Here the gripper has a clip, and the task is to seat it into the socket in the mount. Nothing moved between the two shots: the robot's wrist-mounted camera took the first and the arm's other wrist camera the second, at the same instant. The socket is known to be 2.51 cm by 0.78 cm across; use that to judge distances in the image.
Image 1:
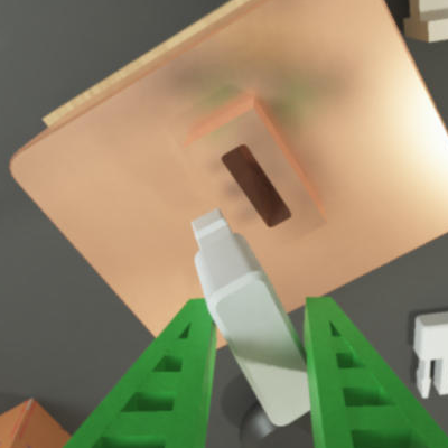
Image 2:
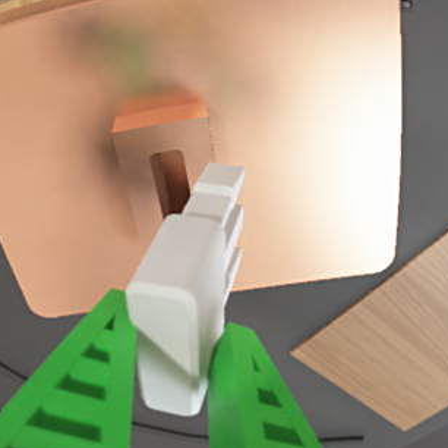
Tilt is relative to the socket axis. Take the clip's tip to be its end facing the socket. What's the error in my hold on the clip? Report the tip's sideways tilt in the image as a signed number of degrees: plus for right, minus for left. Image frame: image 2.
17°

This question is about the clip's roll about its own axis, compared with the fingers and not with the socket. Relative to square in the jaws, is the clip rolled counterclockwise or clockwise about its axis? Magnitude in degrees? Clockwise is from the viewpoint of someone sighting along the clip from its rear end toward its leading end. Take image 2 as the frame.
25 deg counterclockwise

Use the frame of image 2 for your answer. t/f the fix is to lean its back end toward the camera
true

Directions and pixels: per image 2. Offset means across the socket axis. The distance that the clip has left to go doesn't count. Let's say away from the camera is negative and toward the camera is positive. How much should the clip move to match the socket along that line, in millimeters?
-5.1 mm

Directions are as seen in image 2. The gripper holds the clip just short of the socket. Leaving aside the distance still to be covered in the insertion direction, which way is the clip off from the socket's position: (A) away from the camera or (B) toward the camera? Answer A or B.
B

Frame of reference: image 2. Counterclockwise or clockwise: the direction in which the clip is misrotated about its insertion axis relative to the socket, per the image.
clockwise
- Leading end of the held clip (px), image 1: (225, 252)
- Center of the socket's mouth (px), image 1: (257, 187)
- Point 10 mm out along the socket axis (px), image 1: (257, 205)
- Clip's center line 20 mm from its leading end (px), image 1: (242, 291)
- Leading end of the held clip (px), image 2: (225, 211)
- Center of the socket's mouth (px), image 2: (175, 198)
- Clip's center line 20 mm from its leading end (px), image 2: (201, 271)
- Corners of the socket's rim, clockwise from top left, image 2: (148, 154), (182, 148), (199, 239), (168, 244)
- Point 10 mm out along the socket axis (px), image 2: (175, 220)
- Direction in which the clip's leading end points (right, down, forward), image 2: [0.29, -0.69, 0.66]
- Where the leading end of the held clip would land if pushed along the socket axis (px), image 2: (220, 176)
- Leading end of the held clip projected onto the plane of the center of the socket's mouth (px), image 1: (229, 219)

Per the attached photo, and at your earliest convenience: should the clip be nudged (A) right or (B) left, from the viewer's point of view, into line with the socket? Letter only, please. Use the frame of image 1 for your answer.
A

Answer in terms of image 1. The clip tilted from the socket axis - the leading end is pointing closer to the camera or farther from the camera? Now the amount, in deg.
11 deg farther

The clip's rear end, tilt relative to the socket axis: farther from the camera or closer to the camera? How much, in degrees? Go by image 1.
11 deg closer
